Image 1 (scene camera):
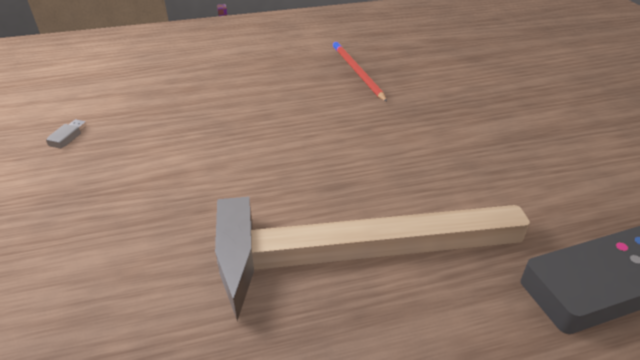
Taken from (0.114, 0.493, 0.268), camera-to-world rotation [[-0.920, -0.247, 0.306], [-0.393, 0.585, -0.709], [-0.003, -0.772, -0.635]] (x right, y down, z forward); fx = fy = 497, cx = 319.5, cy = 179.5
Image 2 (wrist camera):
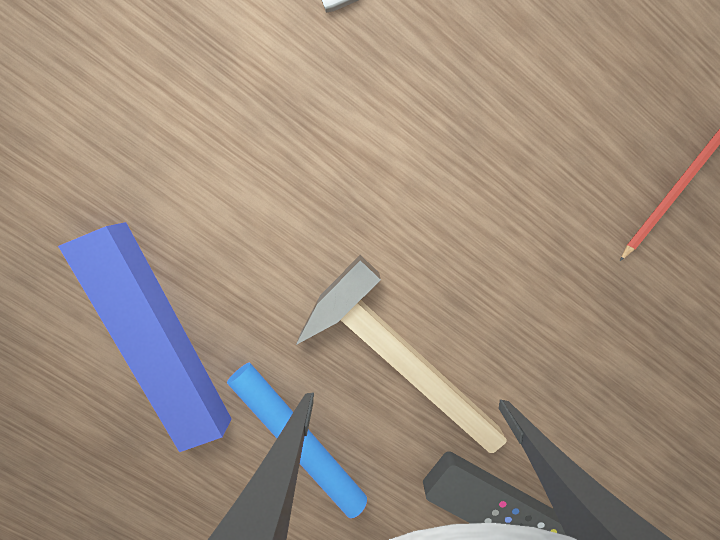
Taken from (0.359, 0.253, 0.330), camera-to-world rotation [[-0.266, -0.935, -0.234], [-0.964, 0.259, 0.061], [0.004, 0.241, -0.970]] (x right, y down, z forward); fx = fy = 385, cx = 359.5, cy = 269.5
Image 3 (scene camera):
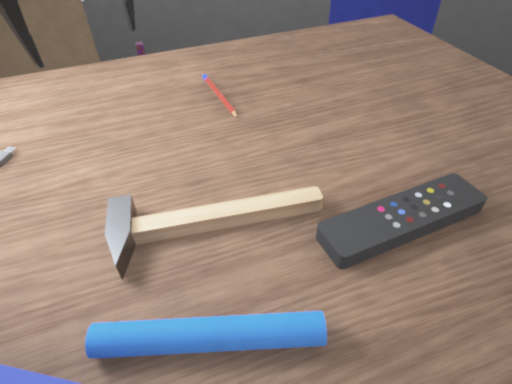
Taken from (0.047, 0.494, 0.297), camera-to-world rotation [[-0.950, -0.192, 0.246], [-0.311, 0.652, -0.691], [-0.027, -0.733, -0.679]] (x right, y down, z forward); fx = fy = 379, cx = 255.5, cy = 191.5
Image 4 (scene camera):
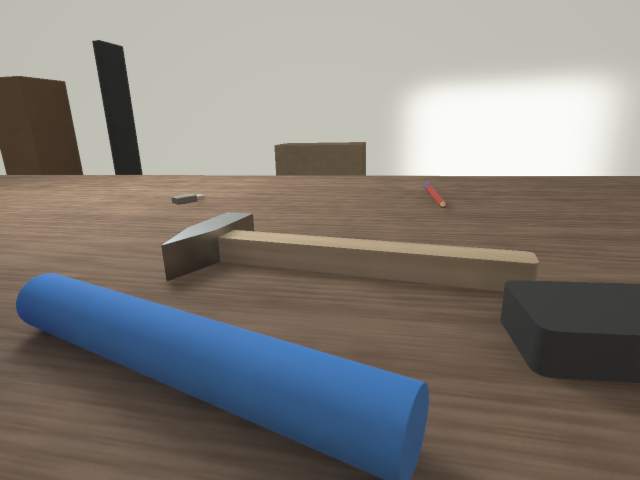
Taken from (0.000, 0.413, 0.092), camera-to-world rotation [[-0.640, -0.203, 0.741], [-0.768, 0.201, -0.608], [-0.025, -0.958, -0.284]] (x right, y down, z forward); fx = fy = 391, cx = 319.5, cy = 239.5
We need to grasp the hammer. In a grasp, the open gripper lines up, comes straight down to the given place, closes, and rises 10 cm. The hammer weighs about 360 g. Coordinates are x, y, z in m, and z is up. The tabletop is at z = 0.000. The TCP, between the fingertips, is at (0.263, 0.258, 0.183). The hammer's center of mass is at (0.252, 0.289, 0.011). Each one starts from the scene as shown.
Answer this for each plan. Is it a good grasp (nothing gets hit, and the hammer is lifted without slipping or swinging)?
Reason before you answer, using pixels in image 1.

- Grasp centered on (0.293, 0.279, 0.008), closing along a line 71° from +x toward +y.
Open fingertips: (168, 252) and (254, 196)
Their height above the table: 0.008 m
Way in: clear.
The fingers overlap it by 0.016 m from their tips.
They meet a corner or a slope.
That's too steep for friction to hold.
Answer: No.

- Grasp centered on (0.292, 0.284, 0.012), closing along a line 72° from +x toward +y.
Open fingertips: (164, 254) and (250, 196)
Their height above the table: 0.012 m
Way in: clear.
The fingers overlap it by 0.012 m from their tips.
They only catch its edge, so the first finger pushes it aside.
Answer: No.
